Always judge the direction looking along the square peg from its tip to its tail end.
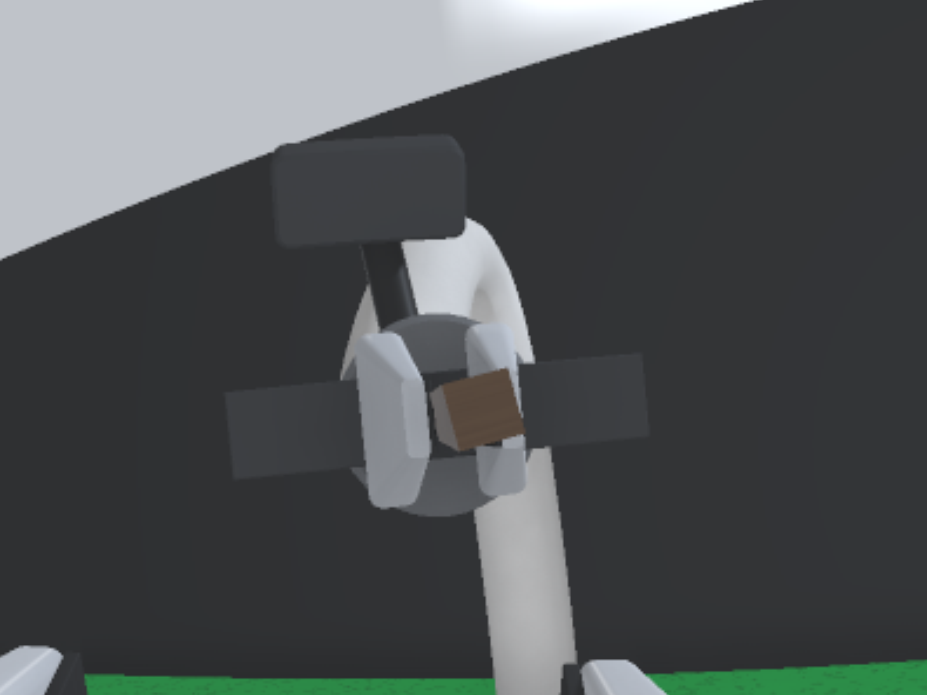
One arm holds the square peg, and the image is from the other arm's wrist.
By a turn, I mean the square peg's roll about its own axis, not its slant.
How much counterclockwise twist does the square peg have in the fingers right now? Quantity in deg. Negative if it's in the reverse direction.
9.5
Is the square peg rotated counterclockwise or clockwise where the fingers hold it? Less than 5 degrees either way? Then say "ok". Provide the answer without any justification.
Counterclockwise
